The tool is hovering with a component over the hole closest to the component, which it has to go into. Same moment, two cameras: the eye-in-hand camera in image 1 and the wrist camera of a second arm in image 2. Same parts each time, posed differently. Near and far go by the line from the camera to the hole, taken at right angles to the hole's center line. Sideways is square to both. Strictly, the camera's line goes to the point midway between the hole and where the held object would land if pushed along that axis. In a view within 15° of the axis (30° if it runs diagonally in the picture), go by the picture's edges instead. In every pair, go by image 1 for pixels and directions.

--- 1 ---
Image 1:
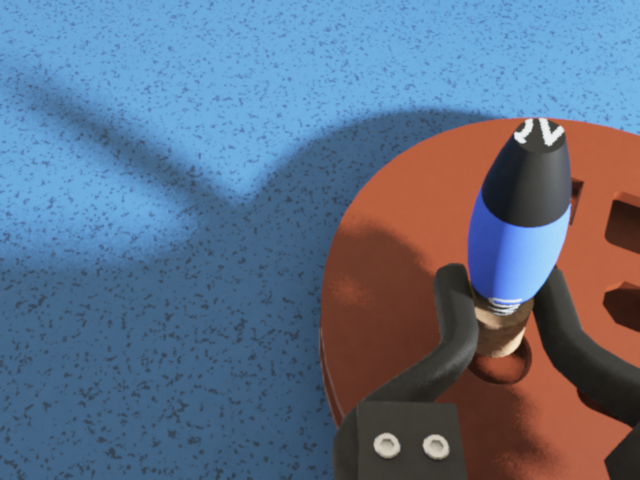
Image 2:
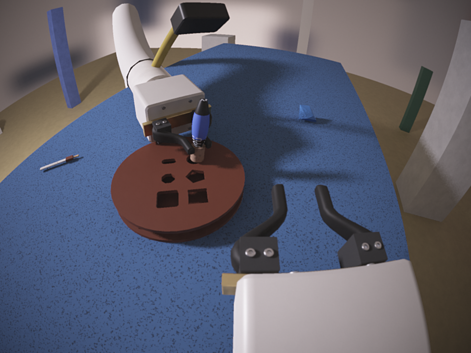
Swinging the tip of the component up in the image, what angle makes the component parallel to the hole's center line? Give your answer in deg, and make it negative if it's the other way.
0
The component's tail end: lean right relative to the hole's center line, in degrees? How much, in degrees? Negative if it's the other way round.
-9
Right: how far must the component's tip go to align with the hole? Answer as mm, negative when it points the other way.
+1.1
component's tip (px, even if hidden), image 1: (490, 330)
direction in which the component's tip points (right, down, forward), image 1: [0.13, 0.56, 0.82]

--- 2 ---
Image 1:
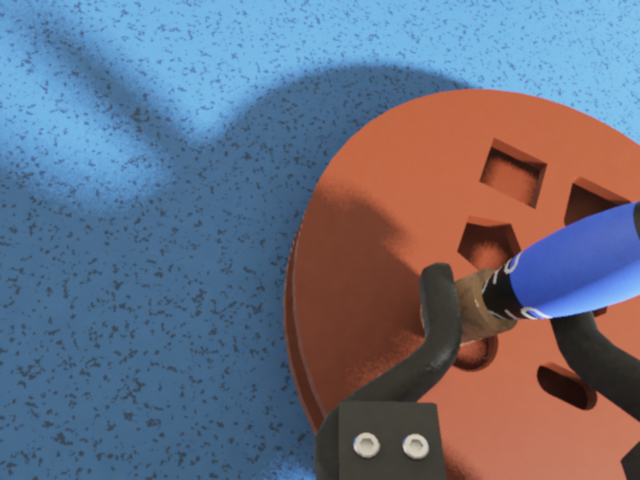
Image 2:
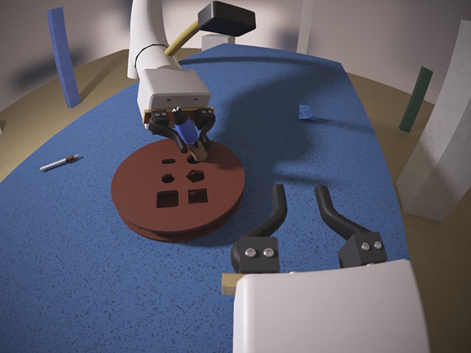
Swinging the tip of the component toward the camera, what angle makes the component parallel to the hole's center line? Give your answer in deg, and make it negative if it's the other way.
-17
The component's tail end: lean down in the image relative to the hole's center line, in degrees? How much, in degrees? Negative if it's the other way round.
+12
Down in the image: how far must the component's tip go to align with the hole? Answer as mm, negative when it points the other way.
+6.5
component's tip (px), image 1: (441, 319)
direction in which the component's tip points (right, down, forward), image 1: [-0.54, 0.37, 0.76]

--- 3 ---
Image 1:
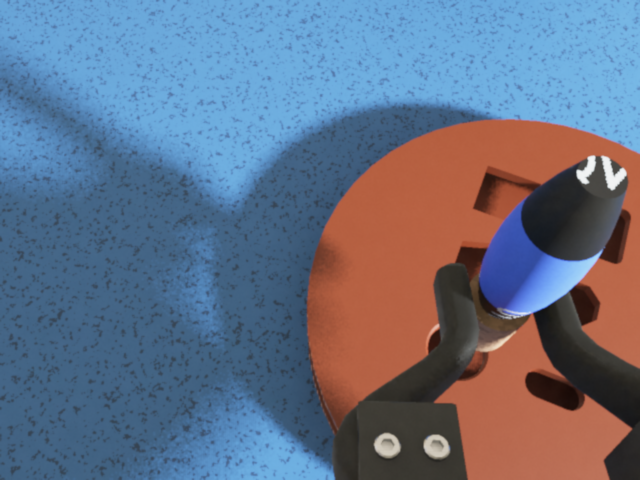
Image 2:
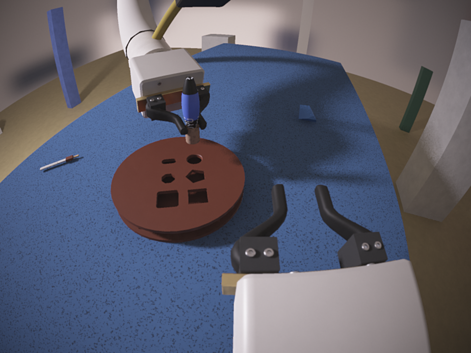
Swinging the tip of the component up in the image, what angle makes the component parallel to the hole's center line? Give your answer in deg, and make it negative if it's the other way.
0
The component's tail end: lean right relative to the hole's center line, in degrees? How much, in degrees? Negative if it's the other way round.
0
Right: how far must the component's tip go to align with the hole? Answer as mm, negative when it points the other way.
0.0
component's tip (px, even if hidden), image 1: (479, 323)
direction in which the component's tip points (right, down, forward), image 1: [-0.01, 0.44, 0.90]
